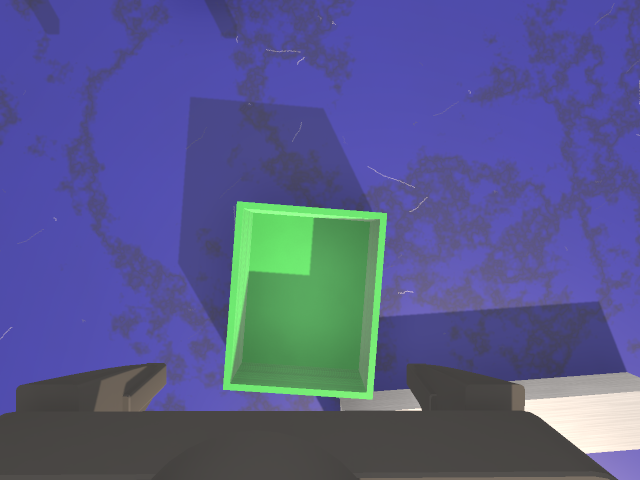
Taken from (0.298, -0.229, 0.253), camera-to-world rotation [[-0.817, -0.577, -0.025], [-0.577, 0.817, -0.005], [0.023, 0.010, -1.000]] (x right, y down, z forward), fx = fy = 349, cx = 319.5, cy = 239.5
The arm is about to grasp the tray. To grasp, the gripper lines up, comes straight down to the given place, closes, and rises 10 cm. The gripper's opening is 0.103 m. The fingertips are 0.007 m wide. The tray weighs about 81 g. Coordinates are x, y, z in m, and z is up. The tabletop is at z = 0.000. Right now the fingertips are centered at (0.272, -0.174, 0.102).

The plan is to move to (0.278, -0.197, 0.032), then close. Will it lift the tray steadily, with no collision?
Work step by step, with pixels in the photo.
Open fingertips: (227, 295) and (390, 295)
Their height above the table: 0.032 m
Way in: clear.
The fingers overlap it by 0.007 m from their tips.
Width at the pads: 0.091 m
Once gripped, the pads press on it head-on.
Weight: about 81 g
Center of mass: (305, 294), 0.005 m horizontally from the middle of where it's gripped
The pads can hold that.
Answer: Yes.

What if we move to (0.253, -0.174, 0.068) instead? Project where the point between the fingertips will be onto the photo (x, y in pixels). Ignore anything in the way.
(321, 369)

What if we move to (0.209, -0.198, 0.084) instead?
(423, 393)

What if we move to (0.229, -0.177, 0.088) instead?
(366, 407)

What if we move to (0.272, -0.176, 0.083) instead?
(291, 356)
